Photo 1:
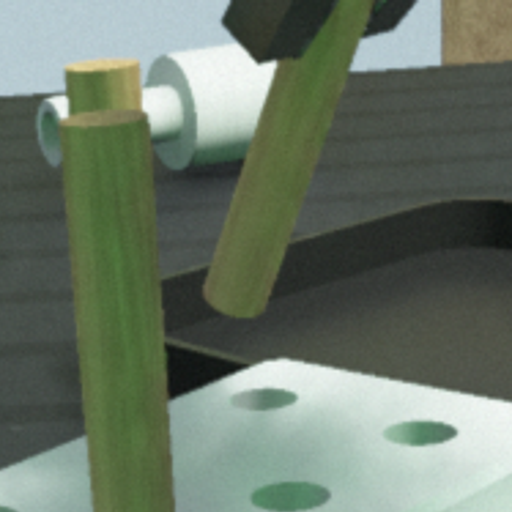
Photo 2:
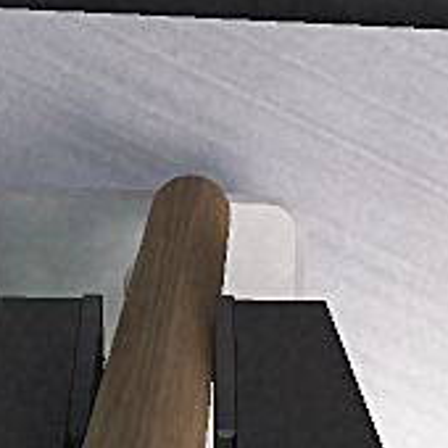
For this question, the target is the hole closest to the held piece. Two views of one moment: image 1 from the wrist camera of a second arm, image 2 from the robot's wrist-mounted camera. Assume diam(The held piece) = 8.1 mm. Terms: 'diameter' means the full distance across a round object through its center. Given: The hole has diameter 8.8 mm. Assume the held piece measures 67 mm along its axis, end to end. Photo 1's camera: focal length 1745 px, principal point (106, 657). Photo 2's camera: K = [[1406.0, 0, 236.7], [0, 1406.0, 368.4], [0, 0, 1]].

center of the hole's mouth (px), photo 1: (263, 399)
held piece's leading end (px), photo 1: (234, 297)
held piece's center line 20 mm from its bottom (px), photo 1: (281, 160)
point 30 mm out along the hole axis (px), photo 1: (253, 156)
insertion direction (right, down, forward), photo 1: [0.08, 0.89, 0.44]
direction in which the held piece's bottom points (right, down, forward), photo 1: [-0.22, 0.67, 0.71]
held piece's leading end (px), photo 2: (190, 214)
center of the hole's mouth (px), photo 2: (163, 288)
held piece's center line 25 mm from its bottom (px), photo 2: (173, 302)
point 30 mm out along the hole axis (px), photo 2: (155, 251)
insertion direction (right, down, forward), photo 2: [-0.03, 0.05, 1.00]
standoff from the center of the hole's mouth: 11.5 mm
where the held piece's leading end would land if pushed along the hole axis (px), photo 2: (191, 230)
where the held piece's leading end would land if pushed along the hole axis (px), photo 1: (238, 384)

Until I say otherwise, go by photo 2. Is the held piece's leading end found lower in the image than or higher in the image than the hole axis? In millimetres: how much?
6.3 mm higher

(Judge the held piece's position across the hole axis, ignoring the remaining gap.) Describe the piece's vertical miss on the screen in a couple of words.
Too far up

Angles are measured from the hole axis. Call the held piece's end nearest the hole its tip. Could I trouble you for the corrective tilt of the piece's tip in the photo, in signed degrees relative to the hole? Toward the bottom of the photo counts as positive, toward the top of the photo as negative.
+27°

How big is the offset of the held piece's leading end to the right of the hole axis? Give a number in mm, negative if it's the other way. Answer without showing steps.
3.0

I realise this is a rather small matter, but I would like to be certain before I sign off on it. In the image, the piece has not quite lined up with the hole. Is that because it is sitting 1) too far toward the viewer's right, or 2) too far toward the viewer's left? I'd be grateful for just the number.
1
